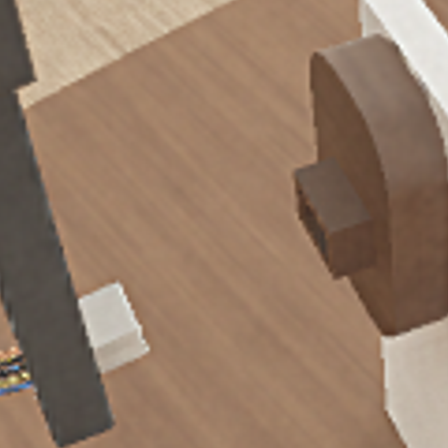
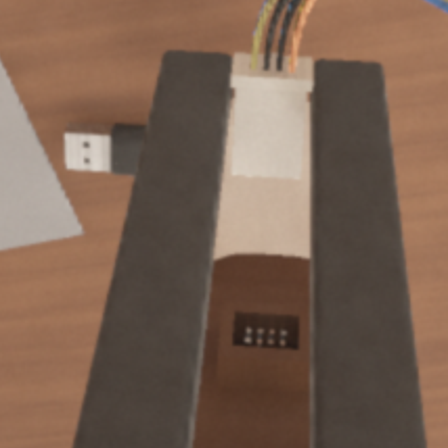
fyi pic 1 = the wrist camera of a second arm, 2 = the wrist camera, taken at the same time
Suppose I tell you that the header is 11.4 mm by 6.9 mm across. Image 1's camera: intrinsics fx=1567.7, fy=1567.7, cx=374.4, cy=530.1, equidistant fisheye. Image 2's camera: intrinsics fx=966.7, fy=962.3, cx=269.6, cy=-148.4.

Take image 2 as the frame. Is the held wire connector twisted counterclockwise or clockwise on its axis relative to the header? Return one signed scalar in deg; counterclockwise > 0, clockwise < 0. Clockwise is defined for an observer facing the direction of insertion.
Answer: 0.0
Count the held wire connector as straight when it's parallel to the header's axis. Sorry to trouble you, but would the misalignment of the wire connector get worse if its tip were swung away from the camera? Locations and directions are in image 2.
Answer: No
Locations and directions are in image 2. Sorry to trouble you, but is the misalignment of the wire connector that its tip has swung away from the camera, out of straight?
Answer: No
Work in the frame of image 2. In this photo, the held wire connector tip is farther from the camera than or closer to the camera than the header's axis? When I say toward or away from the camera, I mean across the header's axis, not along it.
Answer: Farther
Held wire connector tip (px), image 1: (134, 316)
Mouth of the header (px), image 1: (313, 225)
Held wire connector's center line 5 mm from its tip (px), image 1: (105, 329)
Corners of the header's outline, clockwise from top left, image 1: (298, 188), (325, 233), (328, 262), (302, 217)
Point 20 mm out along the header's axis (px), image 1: (198, 265)
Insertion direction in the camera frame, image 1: [0.92, -0.36, 0.18]
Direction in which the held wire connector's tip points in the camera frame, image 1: [0.91, -0.42, 0.07]
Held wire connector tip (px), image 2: (266, 165)
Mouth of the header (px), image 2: (266, 330)
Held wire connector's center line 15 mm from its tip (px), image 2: (271, 84)
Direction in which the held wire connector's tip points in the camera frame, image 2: [-0.05, 0.95, 0.30]
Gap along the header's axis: 32.4 mm
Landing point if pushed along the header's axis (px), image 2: (258, 307)
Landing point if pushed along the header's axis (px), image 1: (318, 249)
